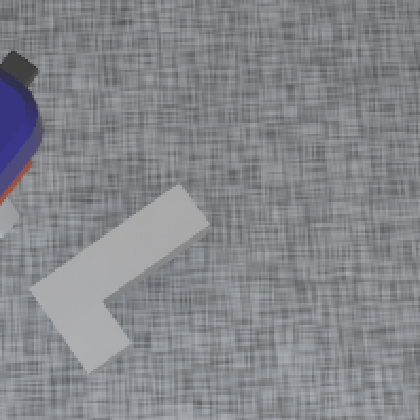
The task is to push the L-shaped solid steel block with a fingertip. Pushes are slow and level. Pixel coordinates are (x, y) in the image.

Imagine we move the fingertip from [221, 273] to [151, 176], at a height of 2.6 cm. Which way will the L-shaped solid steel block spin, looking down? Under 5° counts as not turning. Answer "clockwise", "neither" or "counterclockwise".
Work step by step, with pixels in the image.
In the image, it goes mostly up.
The center of mass is at [115, 277].
The push's line passes right of the center of mass.
Pushing up, right of the center of mass, turns it counterclockwise.
Answer: counterclockwise
